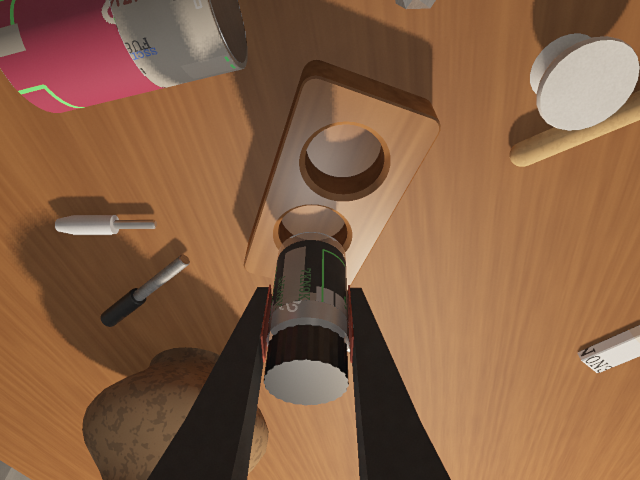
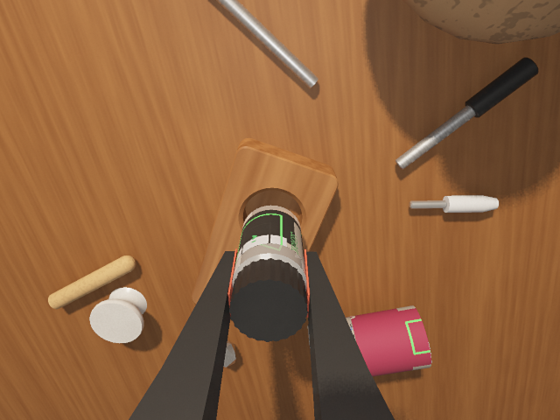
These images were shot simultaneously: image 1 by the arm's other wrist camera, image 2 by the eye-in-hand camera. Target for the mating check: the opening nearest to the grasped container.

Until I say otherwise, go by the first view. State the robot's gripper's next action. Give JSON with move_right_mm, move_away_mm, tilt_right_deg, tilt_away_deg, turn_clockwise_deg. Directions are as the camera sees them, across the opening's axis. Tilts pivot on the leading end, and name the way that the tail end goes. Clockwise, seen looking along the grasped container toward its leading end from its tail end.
{"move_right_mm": 0.0, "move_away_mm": 0.0, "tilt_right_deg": 0, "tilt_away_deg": 0, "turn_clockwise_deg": 0}
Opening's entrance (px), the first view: [312, 236]
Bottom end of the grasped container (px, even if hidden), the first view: [312, 254]
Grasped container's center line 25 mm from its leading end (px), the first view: [309, 303]
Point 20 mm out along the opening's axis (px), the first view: [311, 271]
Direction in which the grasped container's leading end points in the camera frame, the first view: [0.02, -0.66, 0.76]
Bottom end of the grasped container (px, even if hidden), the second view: [271, 230]
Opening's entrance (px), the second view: [272, 219]
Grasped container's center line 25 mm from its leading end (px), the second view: [270, 259]
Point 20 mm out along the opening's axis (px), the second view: [271, 240]
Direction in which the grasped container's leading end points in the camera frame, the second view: [0.00, -0.42, 0.91]
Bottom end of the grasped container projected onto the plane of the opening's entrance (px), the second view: [272, 219]
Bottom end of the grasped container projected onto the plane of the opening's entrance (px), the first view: [312, 236]
